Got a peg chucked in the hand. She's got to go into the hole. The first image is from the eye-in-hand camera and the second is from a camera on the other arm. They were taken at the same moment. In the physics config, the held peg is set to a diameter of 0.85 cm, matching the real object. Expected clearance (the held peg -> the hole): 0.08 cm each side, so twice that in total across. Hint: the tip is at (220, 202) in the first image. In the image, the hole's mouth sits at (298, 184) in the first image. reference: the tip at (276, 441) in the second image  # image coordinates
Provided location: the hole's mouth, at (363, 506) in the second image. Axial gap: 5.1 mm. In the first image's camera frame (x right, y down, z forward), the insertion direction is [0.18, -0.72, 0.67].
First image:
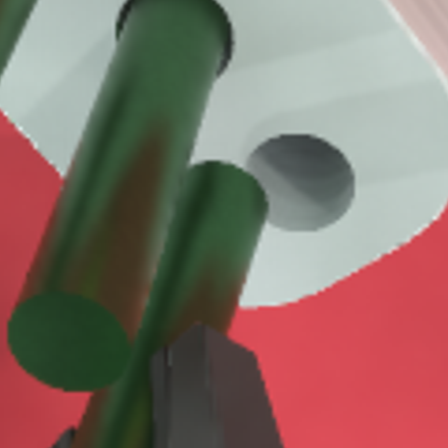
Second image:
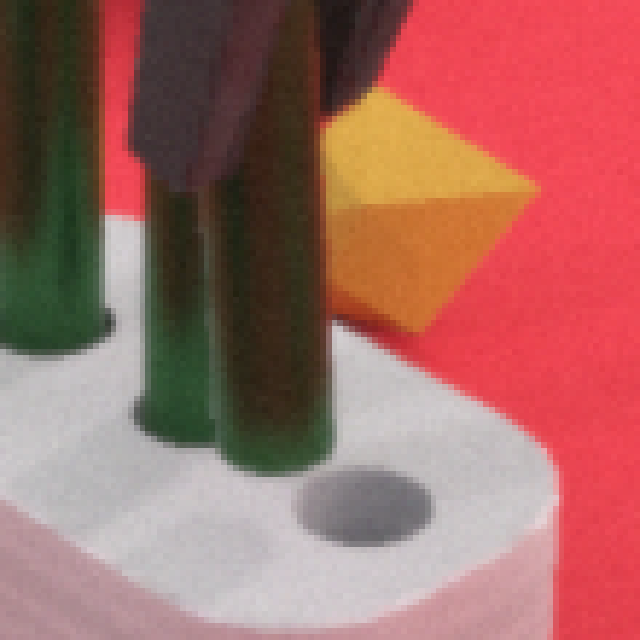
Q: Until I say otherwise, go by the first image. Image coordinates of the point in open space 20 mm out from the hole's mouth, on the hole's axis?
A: (266, 322)
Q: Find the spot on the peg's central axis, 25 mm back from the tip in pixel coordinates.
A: (150, 395)
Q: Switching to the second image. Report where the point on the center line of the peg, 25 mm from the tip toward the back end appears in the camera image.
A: (259, 136)
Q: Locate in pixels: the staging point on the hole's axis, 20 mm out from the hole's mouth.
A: (369, 261)
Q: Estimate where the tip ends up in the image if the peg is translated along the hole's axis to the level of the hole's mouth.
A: (275, 503)
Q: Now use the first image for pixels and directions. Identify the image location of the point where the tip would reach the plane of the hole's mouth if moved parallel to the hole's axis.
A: (229, 170)
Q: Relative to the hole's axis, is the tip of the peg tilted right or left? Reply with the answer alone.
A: right
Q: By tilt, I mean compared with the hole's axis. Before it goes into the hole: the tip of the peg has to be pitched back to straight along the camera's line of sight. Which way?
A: Away from the lens
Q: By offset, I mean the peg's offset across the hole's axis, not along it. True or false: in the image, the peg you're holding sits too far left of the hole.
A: True
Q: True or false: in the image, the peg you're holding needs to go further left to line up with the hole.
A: False
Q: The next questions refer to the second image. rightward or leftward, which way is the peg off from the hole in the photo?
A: leftward
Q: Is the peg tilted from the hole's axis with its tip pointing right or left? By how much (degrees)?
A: right, 3°
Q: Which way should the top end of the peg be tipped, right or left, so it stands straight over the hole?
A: It should be tipped right.
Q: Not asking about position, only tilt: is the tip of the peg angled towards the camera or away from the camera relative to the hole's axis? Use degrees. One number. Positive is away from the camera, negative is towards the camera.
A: 3
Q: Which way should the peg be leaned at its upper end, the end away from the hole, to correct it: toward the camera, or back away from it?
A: Back away from it
